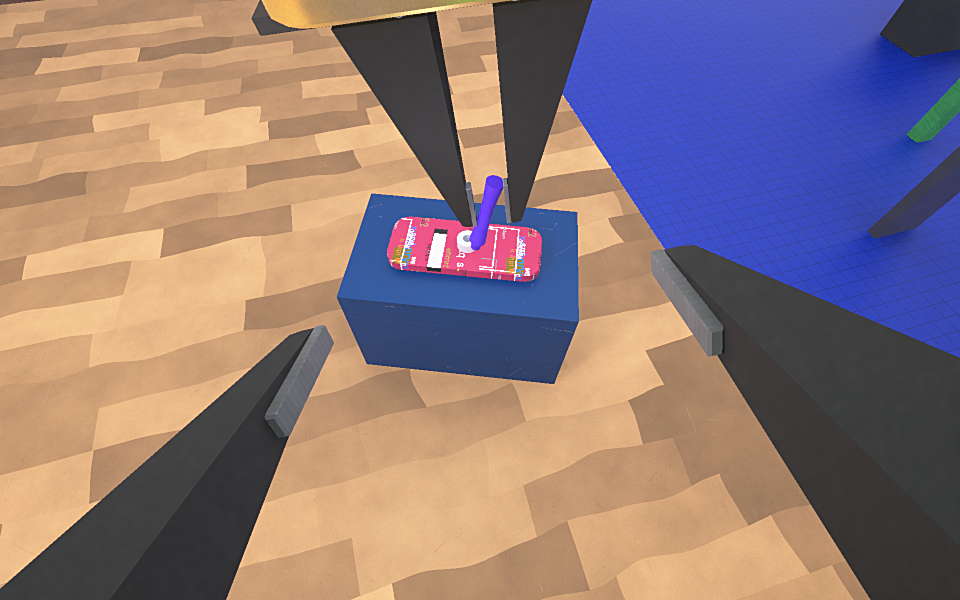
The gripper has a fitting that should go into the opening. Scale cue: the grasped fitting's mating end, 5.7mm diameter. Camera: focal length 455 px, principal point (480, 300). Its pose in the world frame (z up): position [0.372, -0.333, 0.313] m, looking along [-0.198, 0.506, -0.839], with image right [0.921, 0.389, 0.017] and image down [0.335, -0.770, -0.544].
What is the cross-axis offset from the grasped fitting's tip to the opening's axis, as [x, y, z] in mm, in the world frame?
[-16.9, 26.9, 0.0]

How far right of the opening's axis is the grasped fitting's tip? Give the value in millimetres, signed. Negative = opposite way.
4.8

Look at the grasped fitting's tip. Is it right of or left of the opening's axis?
right

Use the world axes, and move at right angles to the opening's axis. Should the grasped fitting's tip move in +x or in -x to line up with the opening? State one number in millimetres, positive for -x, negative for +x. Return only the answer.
16.9

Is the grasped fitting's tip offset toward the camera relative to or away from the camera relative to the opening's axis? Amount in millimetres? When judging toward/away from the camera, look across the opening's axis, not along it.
toward, 31.4 mm

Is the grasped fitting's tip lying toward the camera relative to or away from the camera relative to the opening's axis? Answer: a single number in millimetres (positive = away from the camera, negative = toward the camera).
-31.4

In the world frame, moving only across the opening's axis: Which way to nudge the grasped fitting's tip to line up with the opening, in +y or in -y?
+y

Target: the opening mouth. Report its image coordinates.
(467, 238)

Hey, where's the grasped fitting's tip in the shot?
(475, 246)

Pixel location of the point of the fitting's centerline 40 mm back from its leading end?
(491, 193)

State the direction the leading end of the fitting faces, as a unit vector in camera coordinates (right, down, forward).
[-0.21, 0.55, 0.81]

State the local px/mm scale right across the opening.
1.5

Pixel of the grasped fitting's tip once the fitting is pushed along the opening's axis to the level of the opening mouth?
(475, 277)

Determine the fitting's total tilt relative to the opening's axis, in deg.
11 degrees
